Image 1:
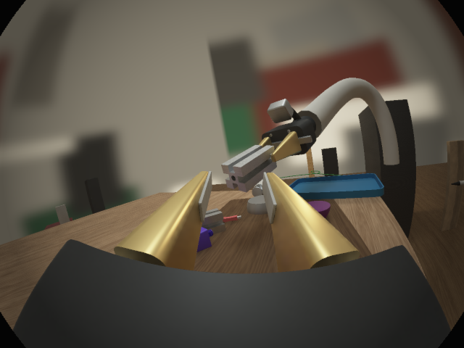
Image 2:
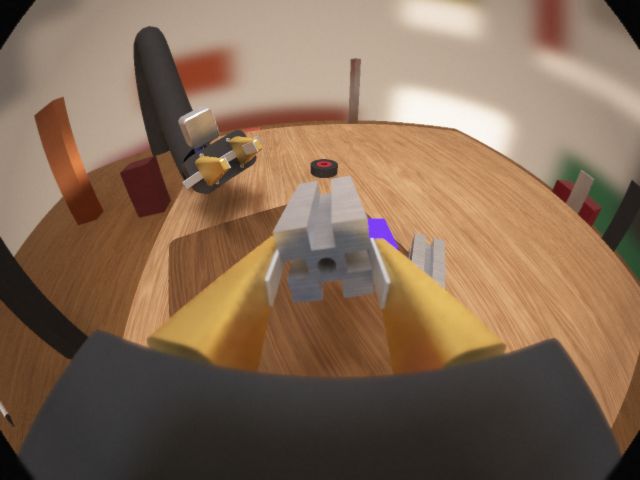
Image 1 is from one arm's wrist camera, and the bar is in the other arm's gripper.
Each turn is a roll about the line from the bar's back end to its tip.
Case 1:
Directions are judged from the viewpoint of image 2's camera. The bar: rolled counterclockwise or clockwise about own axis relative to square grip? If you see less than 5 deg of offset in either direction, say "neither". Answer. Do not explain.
Counterclockwise
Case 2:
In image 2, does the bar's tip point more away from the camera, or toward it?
Away
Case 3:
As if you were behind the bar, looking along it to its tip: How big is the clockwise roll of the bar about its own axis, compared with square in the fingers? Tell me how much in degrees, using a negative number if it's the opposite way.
-11
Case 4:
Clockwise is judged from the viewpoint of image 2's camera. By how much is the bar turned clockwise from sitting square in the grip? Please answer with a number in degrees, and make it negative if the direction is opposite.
-11
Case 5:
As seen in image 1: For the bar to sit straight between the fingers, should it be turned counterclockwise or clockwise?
Counterclockwise
